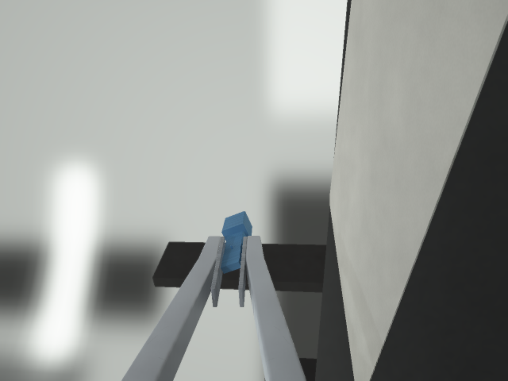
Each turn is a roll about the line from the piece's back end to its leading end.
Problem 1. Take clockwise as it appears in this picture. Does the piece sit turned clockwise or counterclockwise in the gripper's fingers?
counterclockwise
